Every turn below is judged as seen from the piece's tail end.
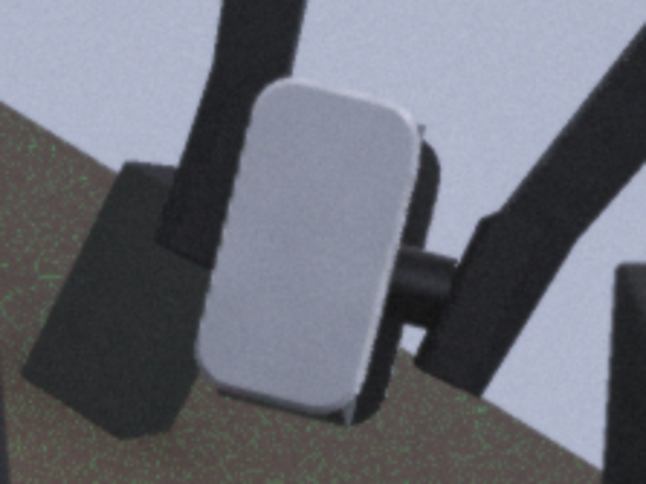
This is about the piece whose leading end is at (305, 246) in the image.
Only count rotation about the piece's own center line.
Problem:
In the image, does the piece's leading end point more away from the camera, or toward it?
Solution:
Toward

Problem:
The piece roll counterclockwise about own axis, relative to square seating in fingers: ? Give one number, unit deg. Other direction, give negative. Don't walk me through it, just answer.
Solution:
-11

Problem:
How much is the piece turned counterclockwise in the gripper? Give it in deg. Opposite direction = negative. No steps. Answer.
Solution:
-11
